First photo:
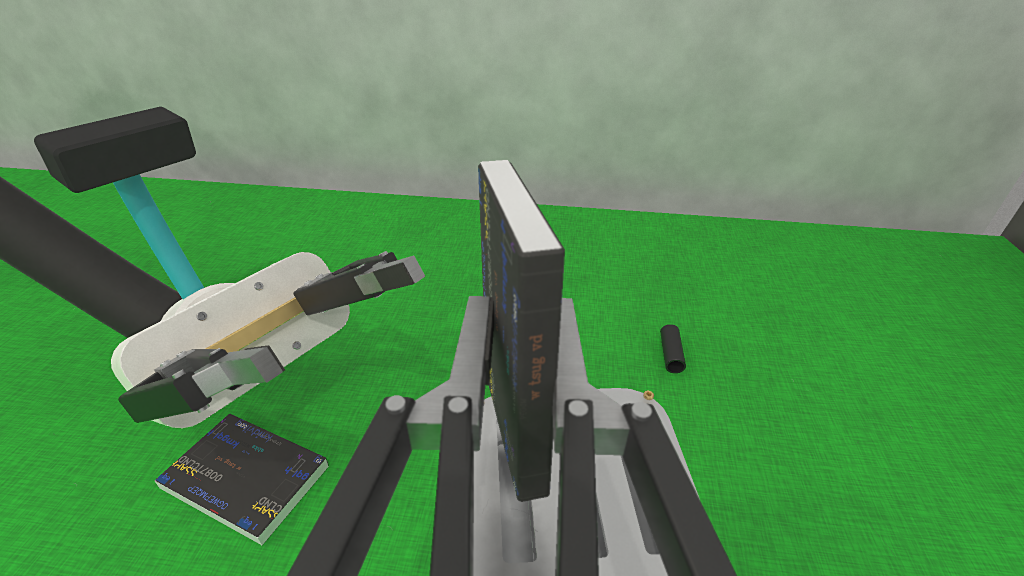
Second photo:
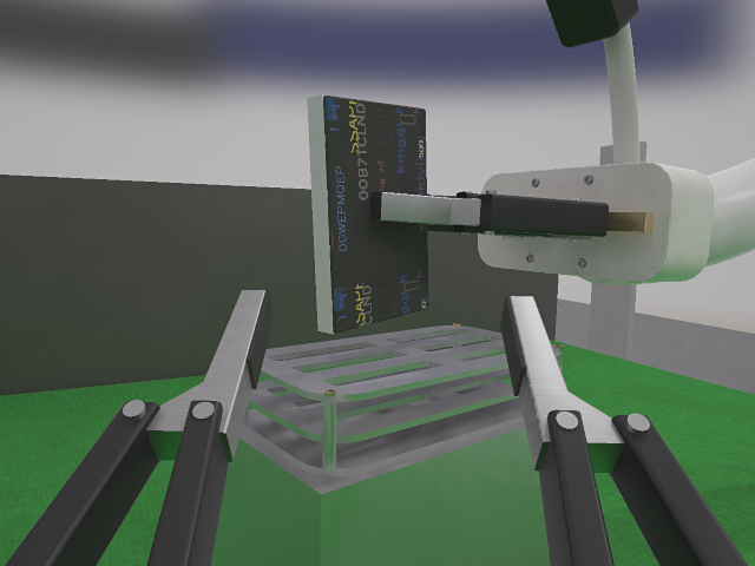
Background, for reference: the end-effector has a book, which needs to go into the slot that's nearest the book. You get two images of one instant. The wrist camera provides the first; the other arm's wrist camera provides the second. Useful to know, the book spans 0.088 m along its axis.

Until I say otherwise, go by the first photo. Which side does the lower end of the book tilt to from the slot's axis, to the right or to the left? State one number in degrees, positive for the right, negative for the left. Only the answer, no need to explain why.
0
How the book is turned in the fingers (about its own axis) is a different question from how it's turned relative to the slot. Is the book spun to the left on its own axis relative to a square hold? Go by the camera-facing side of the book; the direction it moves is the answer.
no
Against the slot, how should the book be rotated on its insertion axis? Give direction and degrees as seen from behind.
Clockwise 9°
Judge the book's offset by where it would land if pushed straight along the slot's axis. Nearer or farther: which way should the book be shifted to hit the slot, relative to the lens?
Nearer
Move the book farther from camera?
No
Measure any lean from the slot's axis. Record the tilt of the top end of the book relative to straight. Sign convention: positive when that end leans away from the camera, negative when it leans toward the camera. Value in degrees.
4°
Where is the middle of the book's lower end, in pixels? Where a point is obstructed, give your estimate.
(514, 428)
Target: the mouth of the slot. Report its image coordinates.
(514, 480)
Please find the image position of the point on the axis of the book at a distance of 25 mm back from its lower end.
(514, 376)
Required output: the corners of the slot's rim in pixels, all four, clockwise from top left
(496, 417), (523, 415), (537, 561), (503, 563)
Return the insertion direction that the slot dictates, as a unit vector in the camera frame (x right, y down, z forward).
[-0.01, 0.80, 0.60]
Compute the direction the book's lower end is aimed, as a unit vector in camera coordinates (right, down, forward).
[0.00, 0.84, 0.55]
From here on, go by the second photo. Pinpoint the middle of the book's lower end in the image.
(377, 318)
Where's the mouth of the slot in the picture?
(386, 372)
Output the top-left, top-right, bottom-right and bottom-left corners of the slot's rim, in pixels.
(320, 379), (427, 360), (444, 365), (336, 386)
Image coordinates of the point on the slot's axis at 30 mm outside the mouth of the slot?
(387, 303)
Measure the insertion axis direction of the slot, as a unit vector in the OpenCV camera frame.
[-0.02, 0.99, 0.11]
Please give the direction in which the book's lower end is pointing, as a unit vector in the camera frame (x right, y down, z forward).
[0.03, 0.99, 0.16]
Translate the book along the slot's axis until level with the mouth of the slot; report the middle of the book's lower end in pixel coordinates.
(376, 374)
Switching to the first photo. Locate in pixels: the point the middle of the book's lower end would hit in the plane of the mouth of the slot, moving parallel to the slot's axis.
(513, 467)
